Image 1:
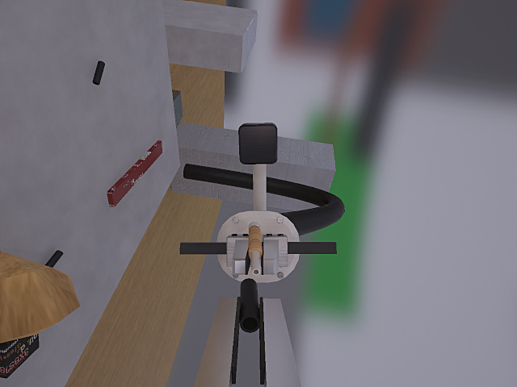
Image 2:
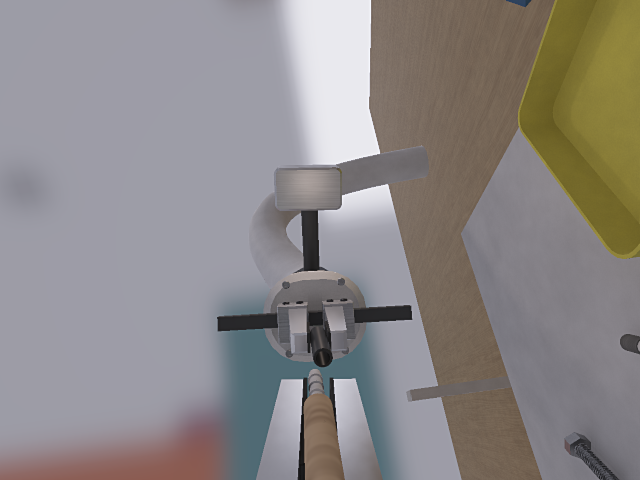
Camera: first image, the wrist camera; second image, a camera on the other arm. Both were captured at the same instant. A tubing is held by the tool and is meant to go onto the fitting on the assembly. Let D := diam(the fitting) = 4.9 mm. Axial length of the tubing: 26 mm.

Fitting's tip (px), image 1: (256, 271)
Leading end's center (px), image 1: (248, 285)
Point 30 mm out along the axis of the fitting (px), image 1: (257, 308)
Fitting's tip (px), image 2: (314, 374)
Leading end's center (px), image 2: (323, 358)
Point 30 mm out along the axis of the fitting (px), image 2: (311, 342)
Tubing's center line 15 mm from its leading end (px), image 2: (319, 343)
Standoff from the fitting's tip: 0.0129 m
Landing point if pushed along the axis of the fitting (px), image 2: (325, 373)
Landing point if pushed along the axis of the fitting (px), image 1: (248, 271)

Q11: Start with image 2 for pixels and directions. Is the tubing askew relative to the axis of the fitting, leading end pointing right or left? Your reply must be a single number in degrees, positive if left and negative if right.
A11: -1

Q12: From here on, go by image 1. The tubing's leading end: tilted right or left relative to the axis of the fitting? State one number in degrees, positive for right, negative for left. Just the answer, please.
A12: -1

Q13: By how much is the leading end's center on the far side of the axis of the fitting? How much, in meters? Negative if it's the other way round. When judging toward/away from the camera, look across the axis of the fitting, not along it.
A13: -0.0002
